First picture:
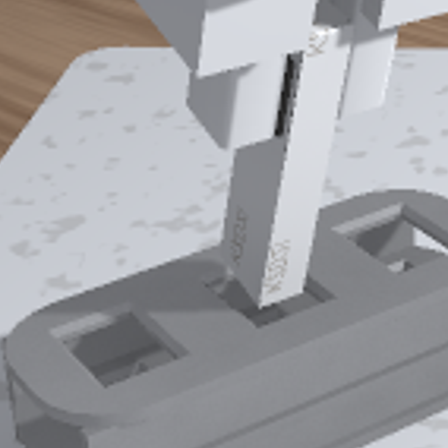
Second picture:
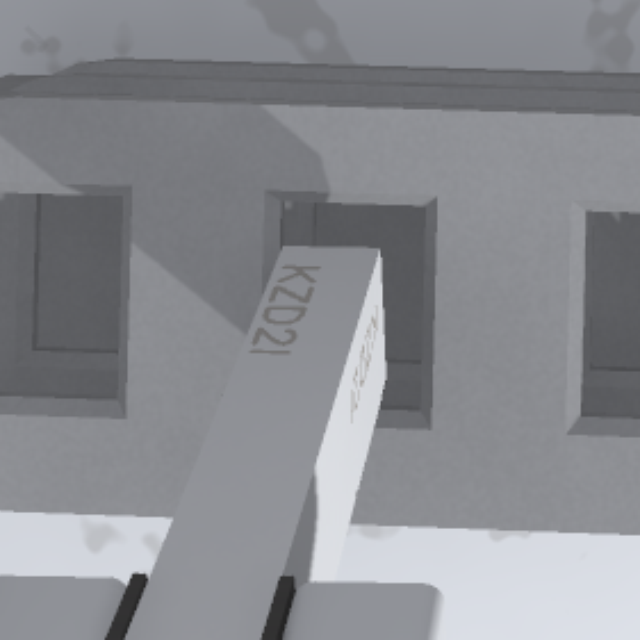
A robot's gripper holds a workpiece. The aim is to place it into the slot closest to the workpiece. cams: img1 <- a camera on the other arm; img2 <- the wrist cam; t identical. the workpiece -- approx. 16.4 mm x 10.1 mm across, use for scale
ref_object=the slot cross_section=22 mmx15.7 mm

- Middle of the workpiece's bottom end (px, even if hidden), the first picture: x=260, y=274
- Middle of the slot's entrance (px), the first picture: x=265, y=287
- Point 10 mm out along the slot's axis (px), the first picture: x=261, y=244
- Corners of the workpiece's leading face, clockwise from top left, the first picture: x=222, y=256, x=261, y=243, x=298, y=293, x=259, y=307
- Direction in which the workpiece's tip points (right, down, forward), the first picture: [-0.18, 0.78, 0.60]
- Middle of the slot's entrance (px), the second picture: x=347, y=309
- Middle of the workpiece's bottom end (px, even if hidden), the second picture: x=336, y=311
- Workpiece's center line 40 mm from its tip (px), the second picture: x=236, y=618
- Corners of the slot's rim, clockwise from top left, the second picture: x=277, y=204, x=423, y=209, x=418, y=415, x=272, y=410
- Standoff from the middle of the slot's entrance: 2.8 mm
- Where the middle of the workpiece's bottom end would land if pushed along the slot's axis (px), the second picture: x=342, y=303
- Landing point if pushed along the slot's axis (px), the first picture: x=261, y=286

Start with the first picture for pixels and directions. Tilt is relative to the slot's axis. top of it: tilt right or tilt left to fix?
left

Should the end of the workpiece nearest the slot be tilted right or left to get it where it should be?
right

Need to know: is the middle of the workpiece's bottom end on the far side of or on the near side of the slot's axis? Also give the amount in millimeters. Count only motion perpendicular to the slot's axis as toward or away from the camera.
Far side, 0.3 mm

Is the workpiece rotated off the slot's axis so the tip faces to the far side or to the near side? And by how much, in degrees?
Far side, 16.3°

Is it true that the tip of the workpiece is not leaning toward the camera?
Yes
